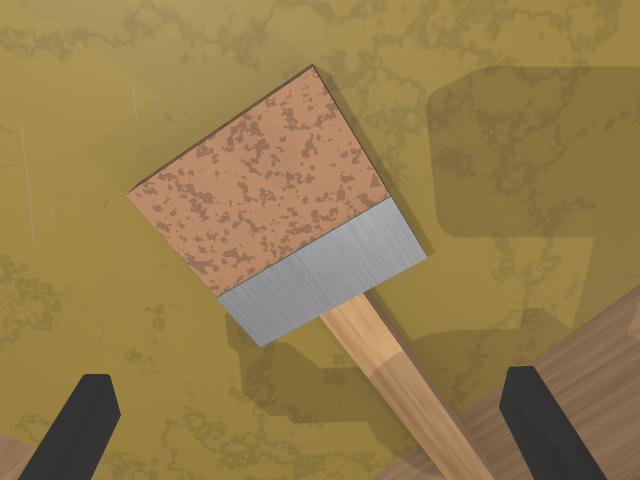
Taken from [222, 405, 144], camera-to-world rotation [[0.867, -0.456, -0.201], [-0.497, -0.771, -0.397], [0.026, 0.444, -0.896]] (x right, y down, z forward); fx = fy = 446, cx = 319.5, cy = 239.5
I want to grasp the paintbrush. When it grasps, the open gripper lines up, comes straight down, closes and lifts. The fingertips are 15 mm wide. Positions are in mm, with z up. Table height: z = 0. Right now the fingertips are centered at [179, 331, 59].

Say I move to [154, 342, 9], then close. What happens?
A finger hits the paintbrush on the way in.

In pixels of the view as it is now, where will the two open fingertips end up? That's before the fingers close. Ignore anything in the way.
[95, 296] and [371, 292]
